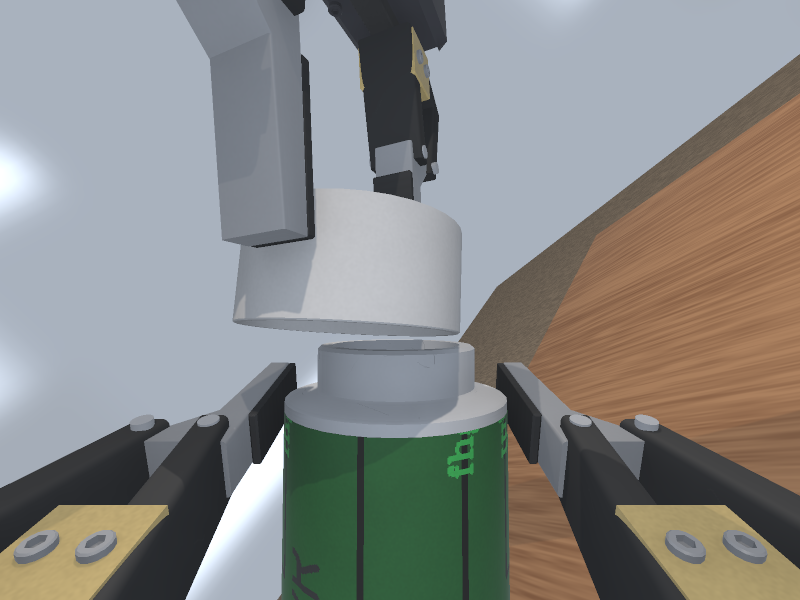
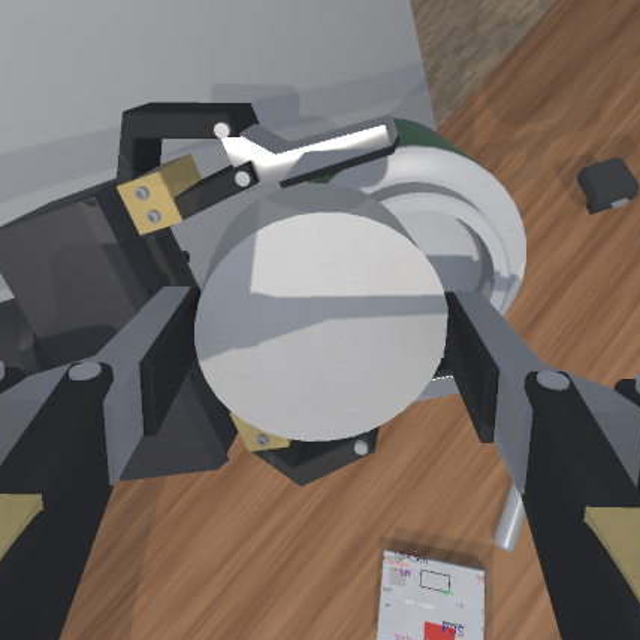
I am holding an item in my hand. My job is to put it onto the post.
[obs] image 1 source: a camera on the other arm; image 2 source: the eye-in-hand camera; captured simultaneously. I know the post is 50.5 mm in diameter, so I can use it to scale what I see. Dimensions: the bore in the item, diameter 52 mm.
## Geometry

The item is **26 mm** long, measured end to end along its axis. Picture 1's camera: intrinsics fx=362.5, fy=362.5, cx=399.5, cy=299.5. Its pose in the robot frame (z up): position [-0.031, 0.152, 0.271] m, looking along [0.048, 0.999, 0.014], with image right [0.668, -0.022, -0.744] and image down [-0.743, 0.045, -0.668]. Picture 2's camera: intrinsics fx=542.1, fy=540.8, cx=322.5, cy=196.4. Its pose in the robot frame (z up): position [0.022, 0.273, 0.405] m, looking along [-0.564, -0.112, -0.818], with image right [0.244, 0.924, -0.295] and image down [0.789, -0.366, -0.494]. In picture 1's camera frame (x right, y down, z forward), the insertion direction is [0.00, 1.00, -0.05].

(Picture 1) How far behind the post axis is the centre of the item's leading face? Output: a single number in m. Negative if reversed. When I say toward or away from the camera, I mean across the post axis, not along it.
-0.025
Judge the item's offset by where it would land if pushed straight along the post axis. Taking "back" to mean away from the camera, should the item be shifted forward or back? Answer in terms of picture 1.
back
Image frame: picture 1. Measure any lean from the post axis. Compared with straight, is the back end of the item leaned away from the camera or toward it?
Away from the camera
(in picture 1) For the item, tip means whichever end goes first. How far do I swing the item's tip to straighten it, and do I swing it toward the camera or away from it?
5.3°, away from the camera
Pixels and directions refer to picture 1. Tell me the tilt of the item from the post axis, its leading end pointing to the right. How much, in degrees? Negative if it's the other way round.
-2.9
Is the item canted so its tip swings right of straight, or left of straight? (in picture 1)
Left
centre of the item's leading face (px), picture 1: (350, 329)
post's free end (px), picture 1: (396, 344)
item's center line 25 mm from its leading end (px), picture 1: (356, 236)
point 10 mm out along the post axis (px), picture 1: (396, 313)
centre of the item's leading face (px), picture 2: (315, 285)
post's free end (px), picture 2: (418, 281)
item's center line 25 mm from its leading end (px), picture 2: (323, 332)
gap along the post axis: 0.006 m
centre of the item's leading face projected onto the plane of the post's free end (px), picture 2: (315, 276)
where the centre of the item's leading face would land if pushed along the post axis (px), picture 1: (350, 351)
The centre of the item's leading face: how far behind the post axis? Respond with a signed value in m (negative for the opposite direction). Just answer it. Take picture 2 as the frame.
-0.006
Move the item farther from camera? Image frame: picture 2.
Yes
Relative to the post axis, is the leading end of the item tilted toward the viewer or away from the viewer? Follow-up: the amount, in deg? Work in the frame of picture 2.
toward, 1.4 degrees
